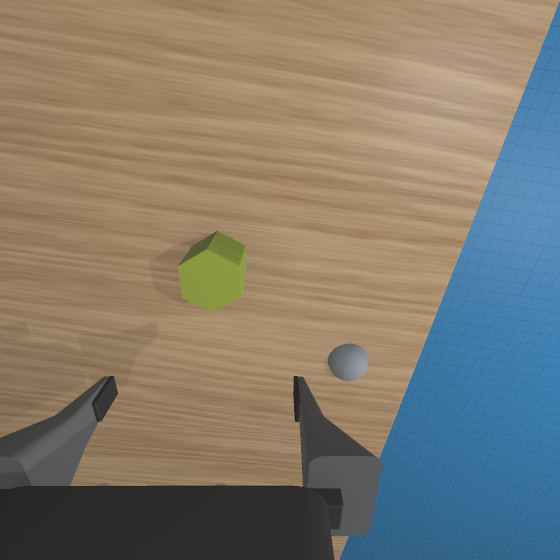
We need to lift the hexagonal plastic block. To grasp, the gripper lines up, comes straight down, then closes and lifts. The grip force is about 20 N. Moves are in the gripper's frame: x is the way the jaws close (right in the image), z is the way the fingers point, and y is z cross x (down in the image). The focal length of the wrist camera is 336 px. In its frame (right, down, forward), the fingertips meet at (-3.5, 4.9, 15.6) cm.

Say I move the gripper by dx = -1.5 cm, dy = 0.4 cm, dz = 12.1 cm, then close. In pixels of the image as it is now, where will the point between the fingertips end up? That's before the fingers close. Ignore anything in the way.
(217, 281)

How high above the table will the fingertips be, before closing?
2.2 cm

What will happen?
It's held firmly, and lifts cleanly.

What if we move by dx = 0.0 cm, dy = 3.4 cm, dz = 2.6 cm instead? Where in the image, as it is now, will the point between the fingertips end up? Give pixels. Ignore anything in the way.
(218, 399)

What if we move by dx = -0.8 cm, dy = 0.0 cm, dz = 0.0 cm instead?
(188, 384)
